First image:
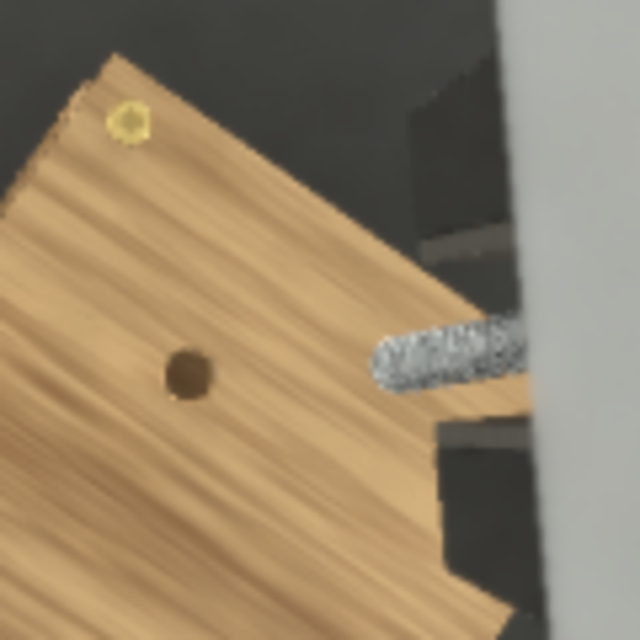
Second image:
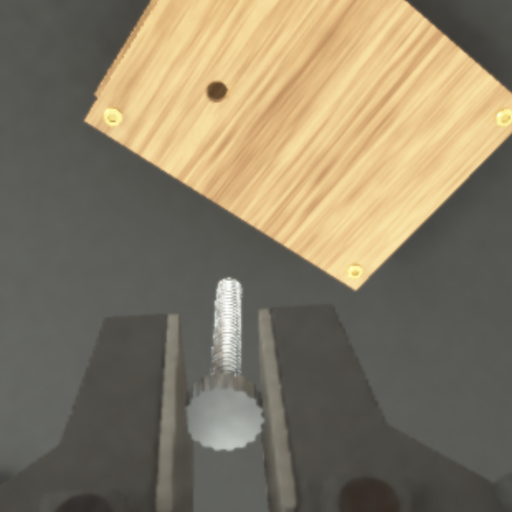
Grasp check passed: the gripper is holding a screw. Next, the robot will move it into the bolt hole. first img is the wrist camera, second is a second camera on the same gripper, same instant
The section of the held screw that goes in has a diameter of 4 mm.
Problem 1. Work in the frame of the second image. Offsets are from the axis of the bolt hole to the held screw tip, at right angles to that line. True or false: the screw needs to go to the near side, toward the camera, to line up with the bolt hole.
True

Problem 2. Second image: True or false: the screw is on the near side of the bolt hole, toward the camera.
False
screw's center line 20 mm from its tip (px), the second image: [226, 359]
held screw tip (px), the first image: [394, 365]
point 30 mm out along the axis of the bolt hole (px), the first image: [254, 372]
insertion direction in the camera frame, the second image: [-0.04, -0.58, 0.81]
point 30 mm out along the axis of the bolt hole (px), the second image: [220, 136]
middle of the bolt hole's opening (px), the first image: [190, 375]
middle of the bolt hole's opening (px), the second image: [217, 92]
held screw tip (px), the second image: [229, 288]
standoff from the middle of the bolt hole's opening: 8.51 cm

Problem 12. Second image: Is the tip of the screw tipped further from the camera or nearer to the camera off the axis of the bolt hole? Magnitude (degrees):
6° further

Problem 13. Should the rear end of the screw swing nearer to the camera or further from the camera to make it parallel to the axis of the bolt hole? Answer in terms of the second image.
further
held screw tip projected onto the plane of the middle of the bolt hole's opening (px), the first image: [161, 376]
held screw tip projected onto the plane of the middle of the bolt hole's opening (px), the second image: [217, 104]

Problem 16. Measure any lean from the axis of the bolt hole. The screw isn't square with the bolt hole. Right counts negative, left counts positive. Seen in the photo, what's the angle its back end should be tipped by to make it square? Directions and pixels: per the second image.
-3°

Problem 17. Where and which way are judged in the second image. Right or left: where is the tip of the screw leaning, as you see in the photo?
right

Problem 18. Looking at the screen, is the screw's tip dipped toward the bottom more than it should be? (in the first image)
Yes
